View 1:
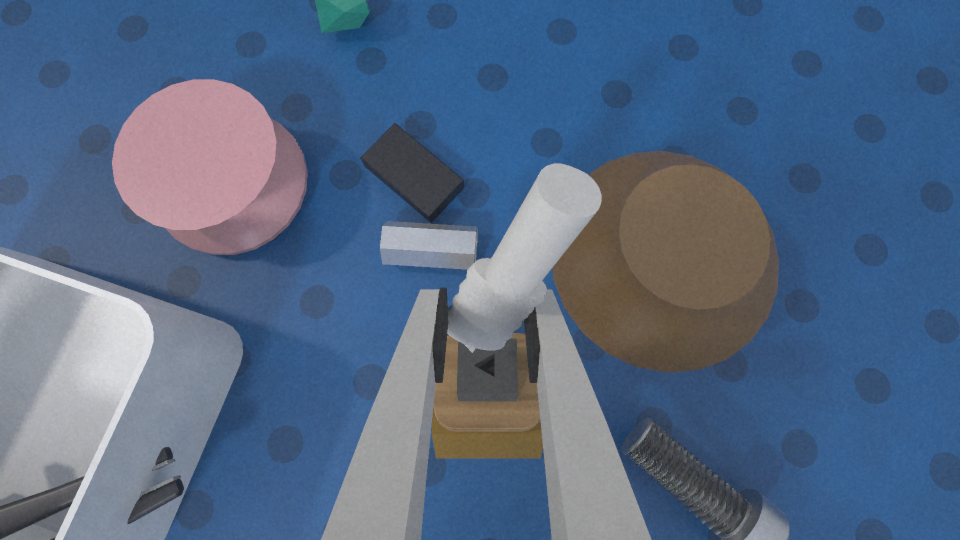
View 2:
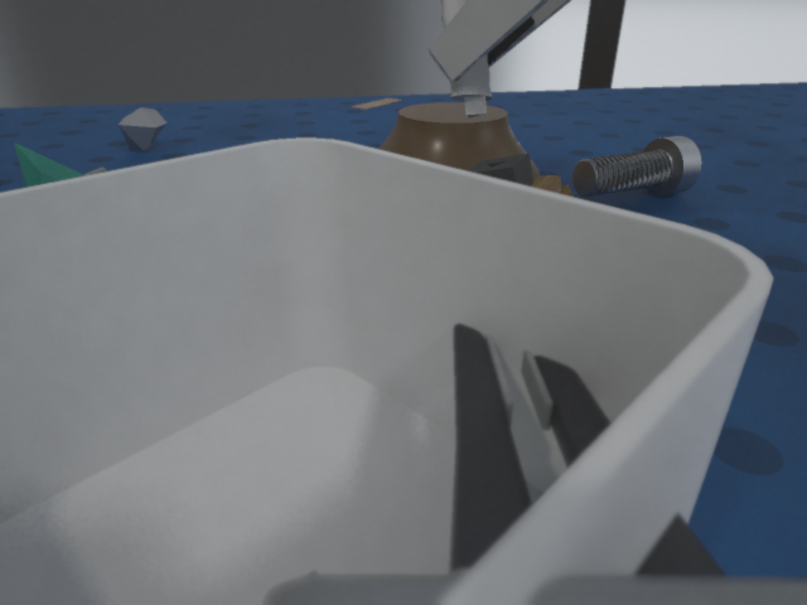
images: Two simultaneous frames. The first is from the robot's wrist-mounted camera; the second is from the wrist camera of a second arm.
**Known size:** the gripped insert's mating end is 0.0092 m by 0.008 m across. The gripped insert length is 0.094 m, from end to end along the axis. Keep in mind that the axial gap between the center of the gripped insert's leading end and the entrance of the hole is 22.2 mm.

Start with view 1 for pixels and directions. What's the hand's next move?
Tilt the gripped insert's rear end 15.3 degrees left, pivoting on its tip. Roll it 15.2 degrees counterclockwise, as seen from its rear end. Shift the gripped insert 7 mm right and 3 mm toward the camera. Then slide it straight in.
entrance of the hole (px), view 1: (487, 365)
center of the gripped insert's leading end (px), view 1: (468, 339)
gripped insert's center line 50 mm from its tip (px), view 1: (509, 279)
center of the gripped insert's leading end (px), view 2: (474, 115)
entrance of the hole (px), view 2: (495, 164)
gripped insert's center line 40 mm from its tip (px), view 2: (462, 12)
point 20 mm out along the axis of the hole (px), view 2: (486, 116)
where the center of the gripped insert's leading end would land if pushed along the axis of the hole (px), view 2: (484, 169)
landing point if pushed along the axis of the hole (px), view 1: (470, 358)
